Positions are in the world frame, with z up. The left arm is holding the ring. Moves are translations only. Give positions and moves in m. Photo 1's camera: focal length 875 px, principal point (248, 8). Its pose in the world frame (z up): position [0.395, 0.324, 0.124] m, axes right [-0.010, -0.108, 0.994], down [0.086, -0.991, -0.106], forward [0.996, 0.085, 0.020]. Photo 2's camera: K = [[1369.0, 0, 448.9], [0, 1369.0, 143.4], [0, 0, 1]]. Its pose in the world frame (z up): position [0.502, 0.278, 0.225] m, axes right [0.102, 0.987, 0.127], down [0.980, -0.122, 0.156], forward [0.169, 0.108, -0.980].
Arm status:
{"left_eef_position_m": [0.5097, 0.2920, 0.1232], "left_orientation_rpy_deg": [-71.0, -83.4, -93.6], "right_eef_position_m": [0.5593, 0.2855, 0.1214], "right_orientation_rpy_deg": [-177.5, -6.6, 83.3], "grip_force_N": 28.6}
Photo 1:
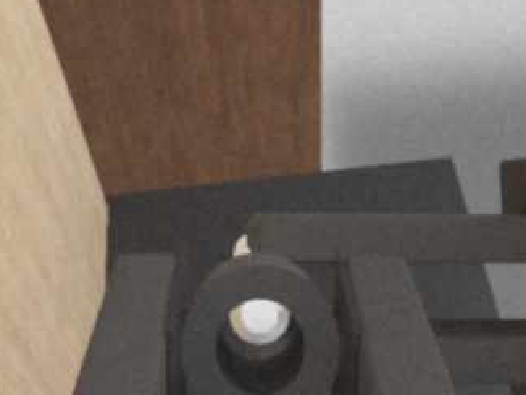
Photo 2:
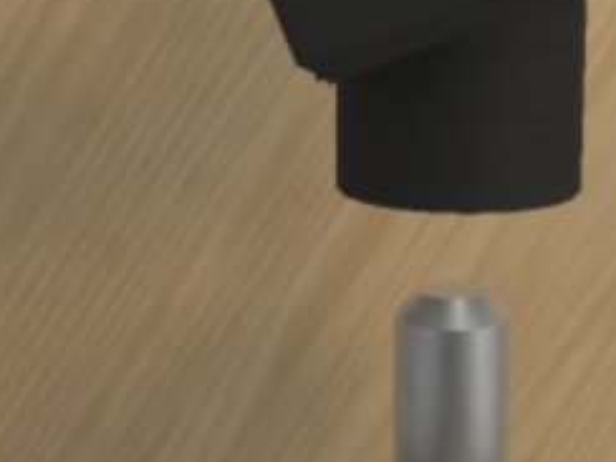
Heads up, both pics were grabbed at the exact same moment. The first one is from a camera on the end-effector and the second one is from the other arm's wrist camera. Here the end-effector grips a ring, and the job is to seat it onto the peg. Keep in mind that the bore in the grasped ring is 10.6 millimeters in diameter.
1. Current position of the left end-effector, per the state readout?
[0.5097, 0.2920, 0.1232]
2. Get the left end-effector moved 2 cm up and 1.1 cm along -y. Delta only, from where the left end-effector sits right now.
[0.0000, -0.0110, 0.0200]
